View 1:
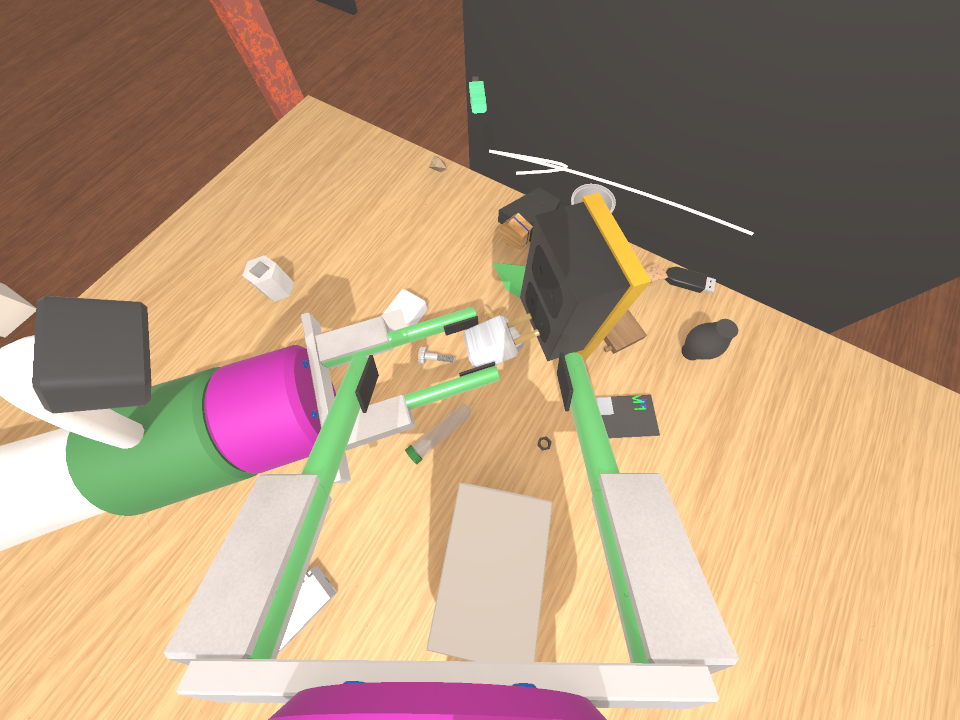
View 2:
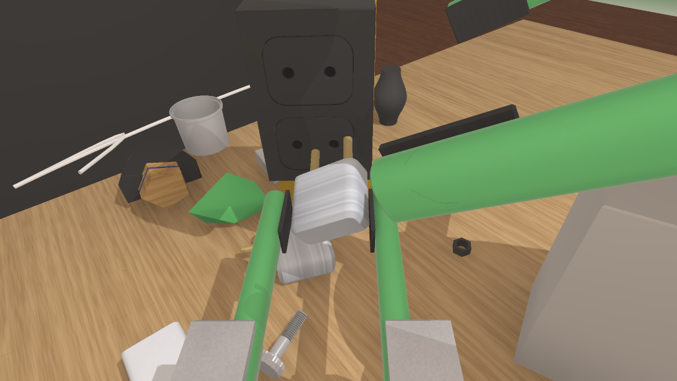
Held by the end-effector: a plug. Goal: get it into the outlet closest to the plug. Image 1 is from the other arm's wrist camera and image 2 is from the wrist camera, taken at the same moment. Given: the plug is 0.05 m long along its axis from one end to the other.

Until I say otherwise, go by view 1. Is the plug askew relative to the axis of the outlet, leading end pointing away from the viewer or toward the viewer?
toward
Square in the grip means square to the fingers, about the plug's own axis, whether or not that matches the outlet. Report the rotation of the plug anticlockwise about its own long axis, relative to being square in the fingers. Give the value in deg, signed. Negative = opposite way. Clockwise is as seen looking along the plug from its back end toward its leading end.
28
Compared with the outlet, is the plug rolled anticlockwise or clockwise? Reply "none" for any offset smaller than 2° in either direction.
anticlockwise
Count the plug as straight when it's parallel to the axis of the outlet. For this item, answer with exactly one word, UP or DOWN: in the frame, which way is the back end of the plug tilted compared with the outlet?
DOWN
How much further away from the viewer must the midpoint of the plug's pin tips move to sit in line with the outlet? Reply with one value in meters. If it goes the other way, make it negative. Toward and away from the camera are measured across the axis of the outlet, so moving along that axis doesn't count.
0.0066
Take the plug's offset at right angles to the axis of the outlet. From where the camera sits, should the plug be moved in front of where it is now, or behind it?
behind
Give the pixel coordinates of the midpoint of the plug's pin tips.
(534,323)
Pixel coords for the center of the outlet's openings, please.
(537,312)
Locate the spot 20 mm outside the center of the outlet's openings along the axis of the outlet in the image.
(510,321)
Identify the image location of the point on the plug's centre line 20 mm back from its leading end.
(508,335)
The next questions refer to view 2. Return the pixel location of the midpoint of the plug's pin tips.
(331,144)
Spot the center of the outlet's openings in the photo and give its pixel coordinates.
(315,144)
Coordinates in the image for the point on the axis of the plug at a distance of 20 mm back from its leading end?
(330,176)
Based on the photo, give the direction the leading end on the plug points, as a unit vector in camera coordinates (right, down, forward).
[0.00, -0.83, 0.56]
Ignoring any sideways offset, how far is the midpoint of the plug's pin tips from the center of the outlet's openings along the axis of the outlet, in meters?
0.0057 m
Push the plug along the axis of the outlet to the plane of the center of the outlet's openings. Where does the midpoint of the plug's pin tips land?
(331,138)
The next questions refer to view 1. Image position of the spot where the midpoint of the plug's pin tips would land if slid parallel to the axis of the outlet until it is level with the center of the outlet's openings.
(542,321)
